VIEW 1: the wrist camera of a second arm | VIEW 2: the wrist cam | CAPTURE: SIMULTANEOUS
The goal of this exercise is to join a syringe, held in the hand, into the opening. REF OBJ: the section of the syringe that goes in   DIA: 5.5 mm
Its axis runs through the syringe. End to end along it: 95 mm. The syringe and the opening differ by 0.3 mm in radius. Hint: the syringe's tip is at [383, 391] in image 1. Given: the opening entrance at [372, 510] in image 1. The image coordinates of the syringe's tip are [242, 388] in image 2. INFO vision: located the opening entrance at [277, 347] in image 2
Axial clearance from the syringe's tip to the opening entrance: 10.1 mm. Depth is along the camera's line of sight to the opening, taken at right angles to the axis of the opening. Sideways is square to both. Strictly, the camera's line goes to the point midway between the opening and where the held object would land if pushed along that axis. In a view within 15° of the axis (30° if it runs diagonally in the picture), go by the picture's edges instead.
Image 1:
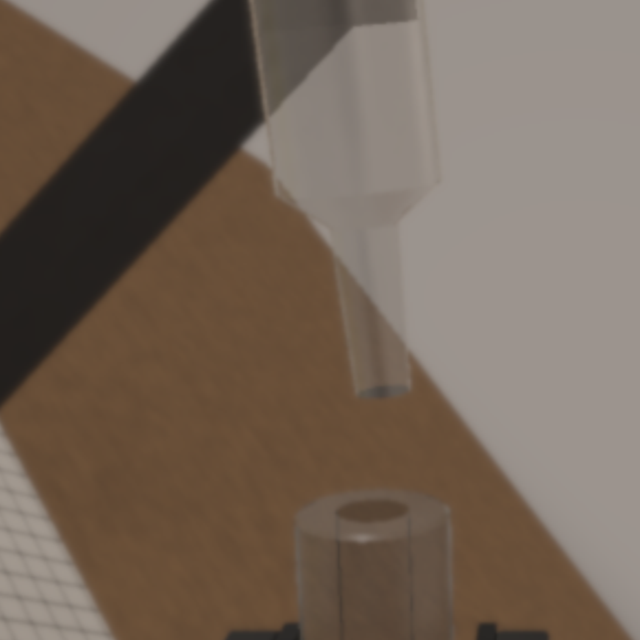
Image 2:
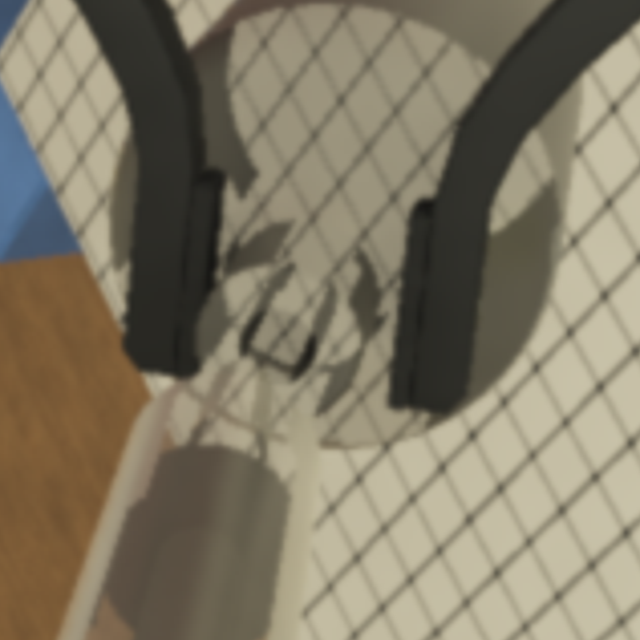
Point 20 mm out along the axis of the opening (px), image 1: [364, 272]
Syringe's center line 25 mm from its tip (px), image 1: [347, 79]
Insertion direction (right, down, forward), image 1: [0.00, 0.97, 0.23]
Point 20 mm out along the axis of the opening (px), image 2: [237, 431]
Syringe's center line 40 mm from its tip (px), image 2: [191, 599]
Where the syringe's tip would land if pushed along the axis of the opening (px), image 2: [262, 347]
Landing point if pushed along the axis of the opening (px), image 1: [387, 510]
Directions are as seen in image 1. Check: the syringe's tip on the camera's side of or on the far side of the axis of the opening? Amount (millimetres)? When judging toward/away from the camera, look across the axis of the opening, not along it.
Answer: 0.0 mm
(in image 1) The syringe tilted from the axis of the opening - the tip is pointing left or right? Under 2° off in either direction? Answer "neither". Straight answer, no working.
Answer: Right
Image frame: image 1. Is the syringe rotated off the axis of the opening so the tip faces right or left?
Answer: Right
